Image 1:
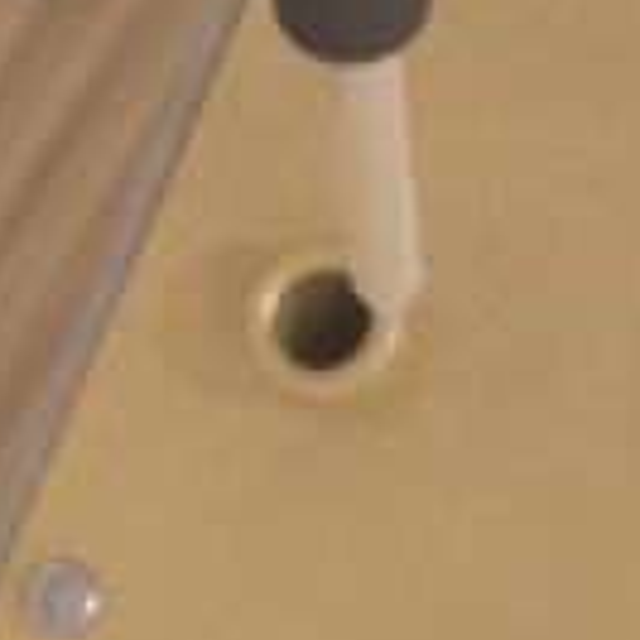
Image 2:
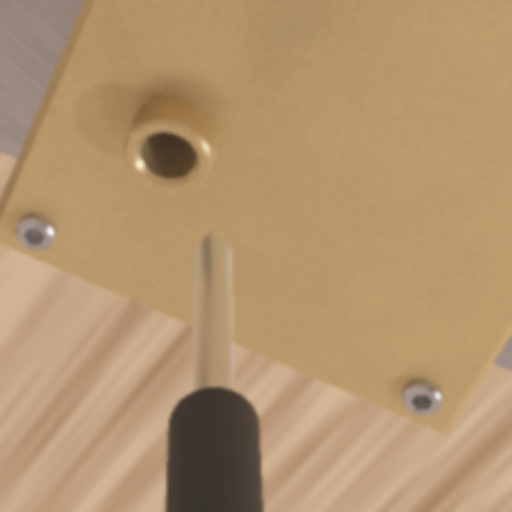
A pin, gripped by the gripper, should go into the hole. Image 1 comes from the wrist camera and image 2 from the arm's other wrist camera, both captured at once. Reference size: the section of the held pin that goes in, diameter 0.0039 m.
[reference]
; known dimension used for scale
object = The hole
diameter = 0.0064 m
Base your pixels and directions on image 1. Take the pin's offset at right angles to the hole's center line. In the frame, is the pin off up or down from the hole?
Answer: down

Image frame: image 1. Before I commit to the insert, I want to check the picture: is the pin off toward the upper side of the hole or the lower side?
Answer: It's off toward the lower side in the picture.

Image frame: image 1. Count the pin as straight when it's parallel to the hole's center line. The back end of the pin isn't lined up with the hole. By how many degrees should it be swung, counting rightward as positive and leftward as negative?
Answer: -11°

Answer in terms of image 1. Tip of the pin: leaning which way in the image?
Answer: Left

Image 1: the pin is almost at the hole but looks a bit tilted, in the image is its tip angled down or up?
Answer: its tip is angled down.
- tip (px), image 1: (391, 319)
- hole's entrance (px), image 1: (319, 317)
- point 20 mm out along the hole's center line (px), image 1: (226, 242)
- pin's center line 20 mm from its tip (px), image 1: (373, 167)
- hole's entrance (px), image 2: (166, 158)
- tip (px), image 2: (212, 229)
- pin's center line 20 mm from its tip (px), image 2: (213, 320)
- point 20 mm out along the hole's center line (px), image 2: (126, 273)
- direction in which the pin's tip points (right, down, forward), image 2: [-0.01, -0.30, 0.95]
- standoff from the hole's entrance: 8.6 mm
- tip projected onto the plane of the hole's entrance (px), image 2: (227, 182)
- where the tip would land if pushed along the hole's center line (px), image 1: (426, 349)
